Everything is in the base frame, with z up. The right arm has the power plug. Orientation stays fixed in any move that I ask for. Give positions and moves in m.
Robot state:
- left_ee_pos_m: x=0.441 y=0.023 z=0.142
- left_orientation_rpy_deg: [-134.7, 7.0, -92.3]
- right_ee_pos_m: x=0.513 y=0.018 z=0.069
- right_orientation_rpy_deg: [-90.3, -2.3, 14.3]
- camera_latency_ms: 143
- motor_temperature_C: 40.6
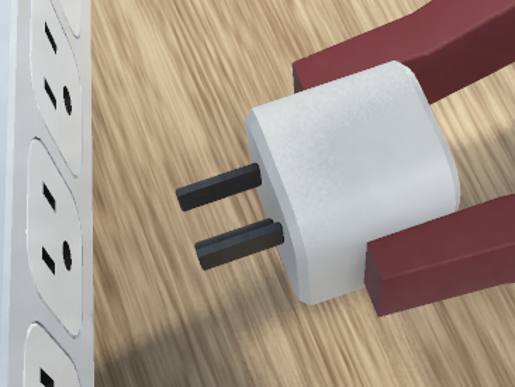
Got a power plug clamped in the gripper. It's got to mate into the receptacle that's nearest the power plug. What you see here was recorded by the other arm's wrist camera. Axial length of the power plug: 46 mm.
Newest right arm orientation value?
[-90.3, -2.3, 14.3]
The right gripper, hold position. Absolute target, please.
x=0.513 y=0.018 z=0.069
